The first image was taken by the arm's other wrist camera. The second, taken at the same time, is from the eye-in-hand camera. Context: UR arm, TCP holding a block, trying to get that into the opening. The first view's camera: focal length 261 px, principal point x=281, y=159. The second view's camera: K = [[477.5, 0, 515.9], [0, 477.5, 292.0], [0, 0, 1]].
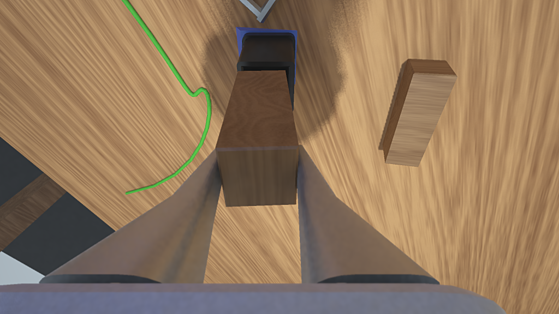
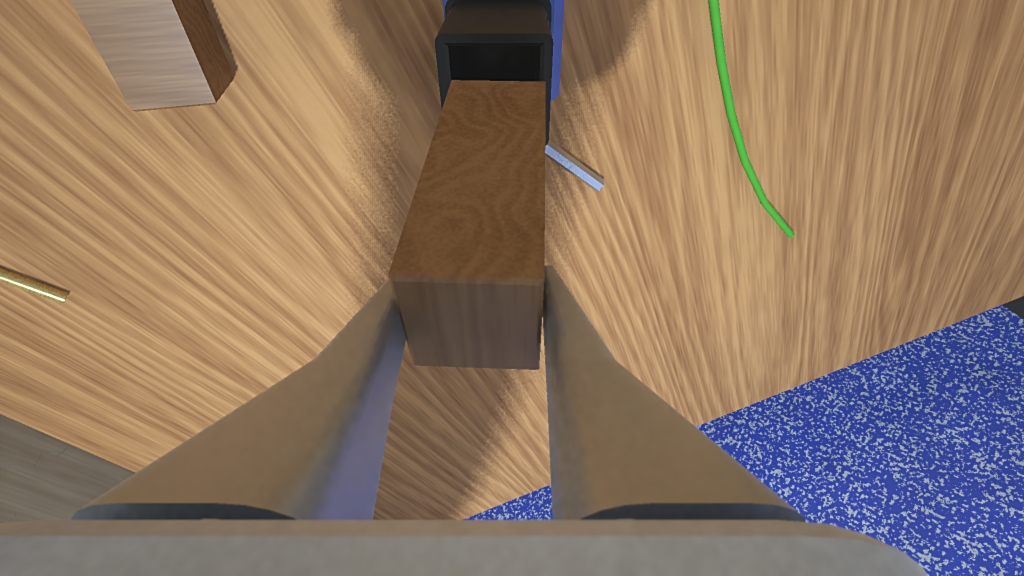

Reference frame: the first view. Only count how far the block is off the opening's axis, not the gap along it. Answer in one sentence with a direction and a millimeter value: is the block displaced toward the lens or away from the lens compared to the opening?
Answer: It is displaced 3.8 mm toward the lens.
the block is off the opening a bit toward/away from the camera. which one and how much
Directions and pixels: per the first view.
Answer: toward, 3.8 mm
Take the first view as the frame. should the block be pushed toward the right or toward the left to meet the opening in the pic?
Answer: toward the right
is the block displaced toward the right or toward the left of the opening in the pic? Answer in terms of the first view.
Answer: toward the left
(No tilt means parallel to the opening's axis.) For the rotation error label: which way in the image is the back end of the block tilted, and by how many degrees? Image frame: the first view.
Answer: Right, 2°
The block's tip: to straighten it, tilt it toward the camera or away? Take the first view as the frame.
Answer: Toward, by 6°.
